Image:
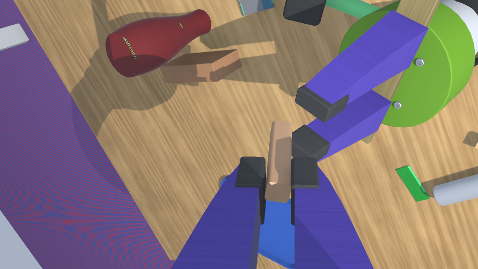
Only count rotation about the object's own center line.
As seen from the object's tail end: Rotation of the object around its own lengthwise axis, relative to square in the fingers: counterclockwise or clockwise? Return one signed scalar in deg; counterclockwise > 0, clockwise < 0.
-10.1
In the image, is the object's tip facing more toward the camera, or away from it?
Away
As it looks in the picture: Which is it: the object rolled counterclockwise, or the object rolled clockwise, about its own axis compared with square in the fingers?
Clockwise
